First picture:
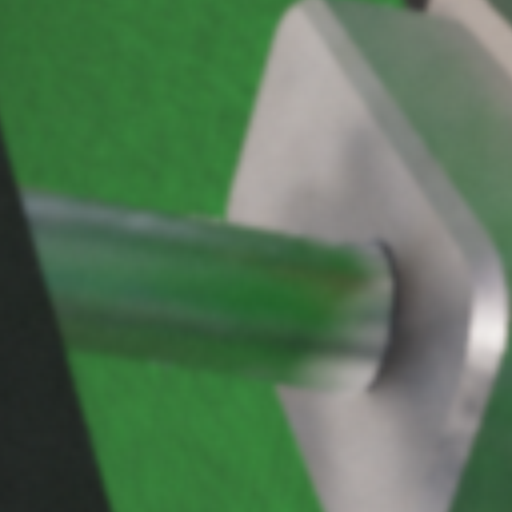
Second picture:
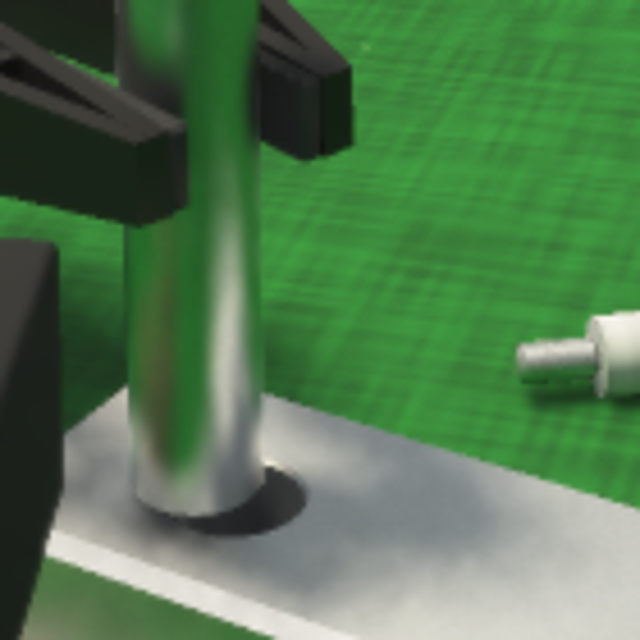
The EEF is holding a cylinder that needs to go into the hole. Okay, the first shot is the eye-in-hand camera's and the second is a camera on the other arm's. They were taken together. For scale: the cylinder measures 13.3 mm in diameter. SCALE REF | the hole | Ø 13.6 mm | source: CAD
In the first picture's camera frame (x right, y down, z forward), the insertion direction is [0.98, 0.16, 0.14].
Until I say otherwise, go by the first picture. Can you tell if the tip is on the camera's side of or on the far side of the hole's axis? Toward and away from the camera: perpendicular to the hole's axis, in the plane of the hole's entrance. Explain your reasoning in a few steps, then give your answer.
The first picture: tip at (363, 321), hole at (367, 317)
The second picture: tip at (196, 477), hole at (236, 495)
Let g be the gap along the axis, d the offset away from the first picture's camera, and s the offset downward in the first picture
s ≈ 0.4 mm
In the first picture it looks 0.3 mm out along the axis: 0.94 g + 0.34 d = 0.3
In the second picture it looks -4.0 mm across the axis (right is positive): 0.99 d + 0.15 s = -4.0
Solving: g = 1.8 mm, d = -4.1 mm
=> Camera's side
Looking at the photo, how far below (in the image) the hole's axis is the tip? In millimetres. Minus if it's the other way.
0.4
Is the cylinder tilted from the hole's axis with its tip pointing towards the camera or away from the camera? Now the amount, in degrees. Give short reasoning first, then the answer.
If it were straight, the cylinder would be seen about 70° from end-on
It's seen about 71° from end-on
Its rear end leans 71 - 70 = 1° away from the camera, so its tip points towards the camera
=> 1 degree towards
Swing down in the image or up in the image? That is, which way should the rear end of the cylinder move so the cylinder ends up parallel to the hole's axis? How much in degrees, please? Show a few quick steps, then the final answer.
Tip at (363, 321)
20 mm back along its center line: (140, 283)
If it were straight, that would be at (140, 287)
The difference has a component of 3.1 px up in the image
At about 11.63 px/mm, that's 3.1 / 11.63 = 0.3 mm
Its rear end leans asin(0.3 / 20) = 1° that way, so its tip points down in the image
=> 1 degree down
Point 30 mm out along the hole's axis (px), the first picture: (39, 267)
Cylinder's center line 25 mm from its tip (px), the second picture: (192, 258)
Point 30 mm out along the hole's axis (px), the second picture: (228, 230)
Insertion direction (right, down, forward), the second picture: [0.01, 0.93, 0.37]
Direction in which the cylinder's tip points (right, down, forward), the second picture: [-0.01, 0.92, 0.38]
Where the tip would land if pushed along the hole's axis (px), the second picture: (197, 491)
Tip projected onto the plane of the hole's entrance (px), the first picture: (382, 324)
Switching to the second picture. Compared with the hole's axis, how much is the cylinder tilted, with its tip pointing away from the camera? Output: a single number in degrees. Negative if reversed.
1
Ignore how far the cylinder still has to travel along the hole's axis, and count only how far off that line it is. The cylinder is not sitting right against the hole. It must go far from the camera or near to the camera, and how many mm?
Near to the camera, by 1.0 mm.
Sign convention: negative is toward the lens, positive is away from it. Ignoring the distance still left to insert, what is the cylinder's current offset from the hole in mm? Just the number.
1.0
